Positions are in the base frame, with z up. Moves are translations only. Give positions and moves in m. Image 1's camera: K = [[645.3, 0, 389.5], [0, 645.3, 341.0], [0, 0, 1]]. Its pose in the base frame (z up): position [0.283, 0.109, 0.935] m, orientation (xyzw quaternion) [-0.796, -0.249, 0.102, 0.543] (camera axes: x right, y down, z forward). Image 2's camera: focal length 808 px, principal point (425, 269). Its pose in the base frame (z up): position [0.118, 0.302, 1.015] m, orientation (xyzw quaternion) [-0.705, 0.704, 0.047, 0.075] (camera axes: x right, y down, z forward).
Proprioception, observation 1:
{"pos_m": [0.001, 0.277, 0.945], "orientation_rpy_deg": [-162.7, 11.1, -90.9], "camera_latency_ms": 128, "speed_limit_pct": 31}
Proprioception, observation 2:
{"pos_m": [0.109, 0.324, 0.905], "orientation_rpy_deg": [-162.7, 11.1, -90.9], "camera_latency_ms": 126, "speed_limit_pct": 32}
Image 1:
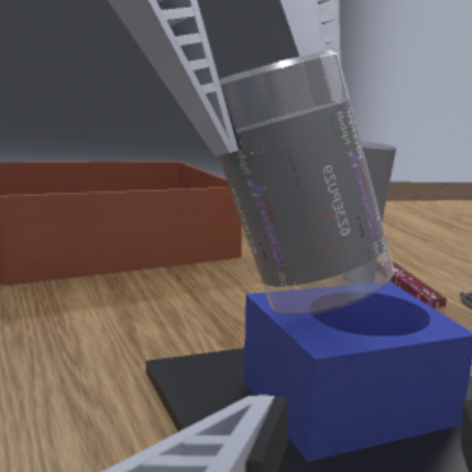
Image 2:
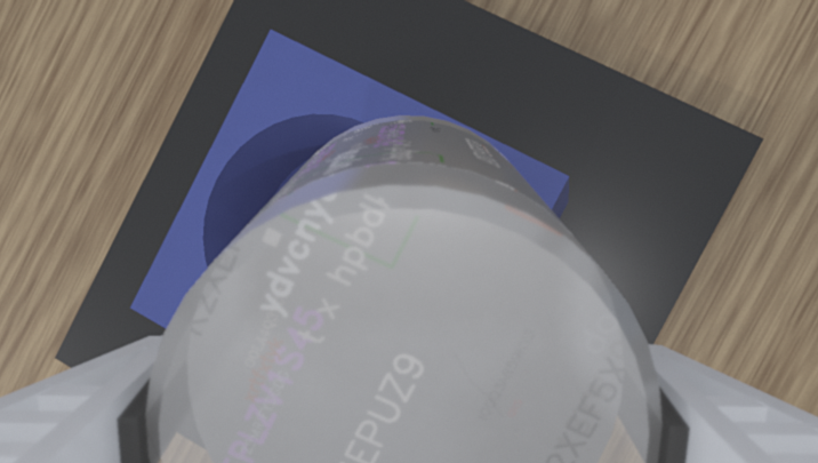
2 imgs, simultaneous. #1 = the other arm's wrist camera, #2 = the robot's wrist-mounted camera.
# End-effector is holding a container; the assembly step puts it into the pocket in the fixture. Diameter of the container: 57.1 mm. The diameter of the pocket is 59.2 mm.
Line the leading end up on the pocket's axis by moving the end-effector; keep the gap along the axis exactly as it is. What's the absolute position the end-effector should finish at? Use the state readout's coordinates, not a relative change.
[0.113, 0.351, 0.905]
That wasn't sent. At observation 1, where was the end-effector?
[0.001, 0.277, 0.945]
